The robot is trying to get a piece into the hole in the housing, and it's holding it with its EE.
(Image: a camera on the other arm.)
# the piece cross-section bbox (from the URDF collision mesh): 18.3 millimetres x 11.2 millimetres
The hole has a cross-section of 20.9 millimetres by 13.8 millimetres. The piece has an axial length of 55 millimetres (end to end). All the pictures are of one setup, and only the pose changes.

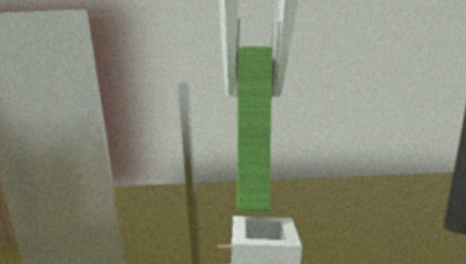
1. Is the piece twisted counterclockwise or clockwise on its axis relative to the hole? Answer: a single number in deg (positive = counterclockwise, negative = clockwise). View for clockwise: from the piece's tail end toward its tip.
2
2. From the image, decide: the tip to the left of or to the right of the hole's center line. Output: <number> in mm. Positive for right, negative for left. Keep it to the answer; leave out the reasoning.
-5.1
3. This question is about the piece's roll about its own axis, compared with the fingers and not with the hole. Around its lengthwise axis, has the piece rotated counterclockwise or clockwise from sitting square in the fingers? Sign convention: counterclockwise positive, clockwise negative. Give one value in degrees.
-9

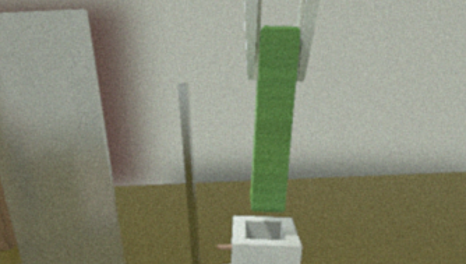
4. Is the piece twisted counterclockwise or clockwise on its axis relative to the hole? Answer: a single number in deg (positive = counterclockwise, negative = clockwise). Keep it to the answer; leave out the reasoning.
0
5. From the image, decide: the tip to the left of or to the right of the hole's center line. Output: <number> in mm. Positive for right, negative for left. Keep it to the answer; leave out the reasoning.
0.0
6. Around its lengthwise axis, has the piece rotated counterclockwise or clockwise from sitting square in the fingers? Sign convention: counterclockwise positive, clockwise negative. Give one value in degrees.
0

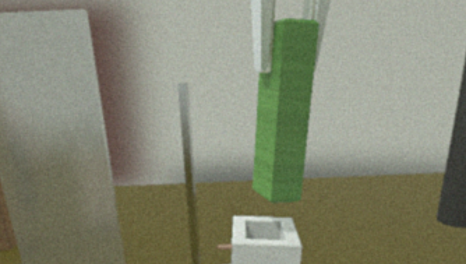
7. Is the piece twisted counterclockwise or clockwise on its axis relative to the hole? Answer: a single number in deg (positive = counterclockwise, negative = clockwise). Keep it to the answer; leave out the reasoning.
18
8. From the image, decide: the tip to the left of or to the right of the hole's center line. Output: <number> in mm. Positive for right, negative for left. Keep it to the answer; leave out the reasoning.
3.0
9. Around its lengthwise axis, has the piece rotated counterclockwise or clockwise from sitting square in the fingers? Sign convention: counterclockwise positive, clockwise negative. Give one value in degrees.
3
